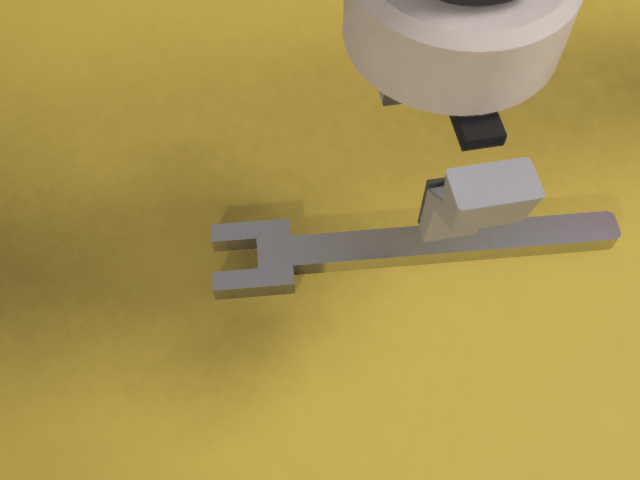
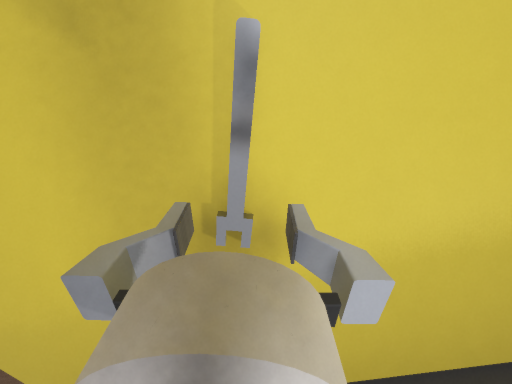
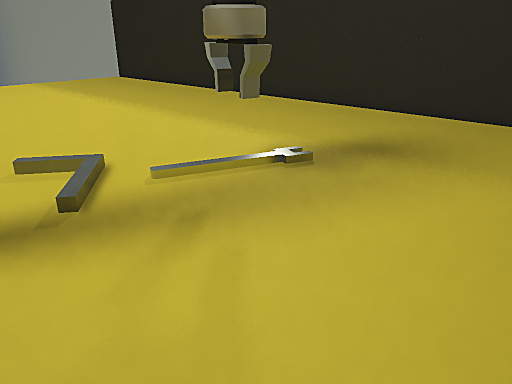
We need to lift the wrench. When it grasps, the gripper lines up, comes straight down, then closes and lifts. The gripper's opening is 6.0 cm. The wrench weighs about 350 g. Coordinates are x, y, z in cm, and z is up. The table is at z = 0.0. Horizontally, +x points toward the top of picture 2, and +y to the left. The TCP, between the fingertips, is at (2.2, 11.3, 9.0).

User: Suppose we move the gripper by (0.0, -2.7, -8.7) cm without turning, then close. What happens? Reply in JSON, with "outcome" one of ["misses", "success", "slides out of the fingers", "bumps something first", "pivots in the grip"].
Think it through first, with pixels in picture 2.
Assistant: Open fingertips: (242, 165) and (304, 166)
Their height above the table: 0.4 cm
Way in: a finger hits the wrench at (241, 157).
Answer: {"outcome": "bumps something first"}
